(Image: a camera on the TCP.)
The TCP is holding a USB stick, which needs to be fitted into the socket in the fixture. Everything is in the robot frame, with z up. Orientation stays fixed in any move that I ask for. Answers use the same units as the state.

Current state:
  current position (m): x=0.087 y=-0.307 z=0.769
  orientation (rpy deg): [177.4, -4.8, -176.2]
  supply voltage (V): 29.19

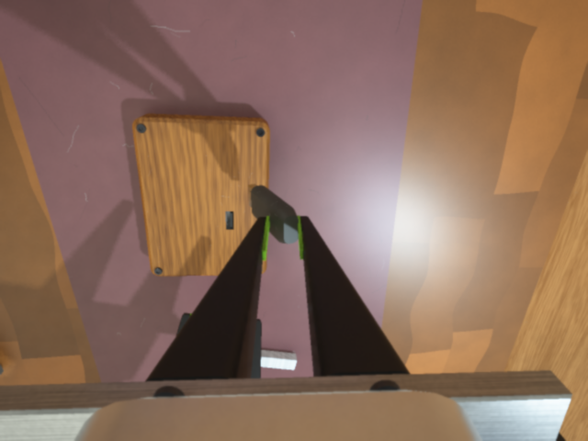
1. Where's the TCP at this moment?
x=0.087 y=-0.307 z=0.769
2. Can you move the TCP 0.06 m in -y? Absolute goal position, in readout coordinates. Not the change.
x=0.087 y=-0.367 z=0.769
